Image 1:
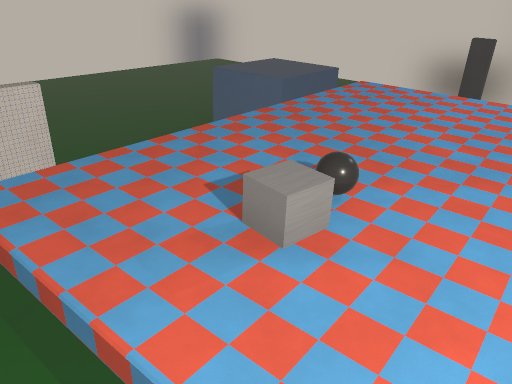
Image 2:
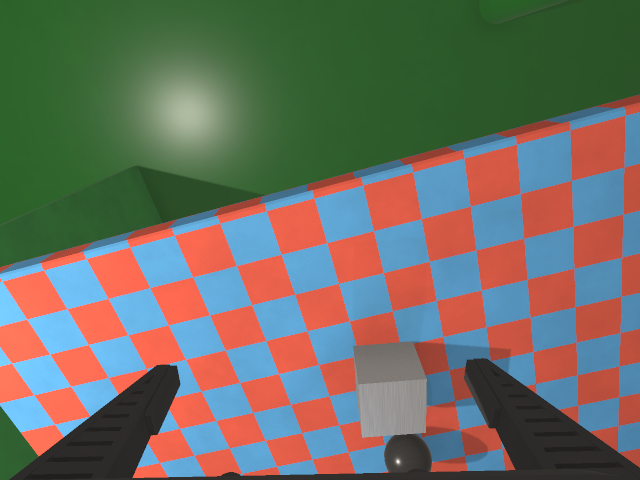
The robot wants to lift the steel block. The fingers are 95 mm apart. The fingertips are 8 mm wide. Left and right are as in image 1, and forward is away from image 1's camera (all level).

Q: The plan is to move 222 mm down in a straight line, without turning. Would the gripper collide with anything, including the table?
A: Yes
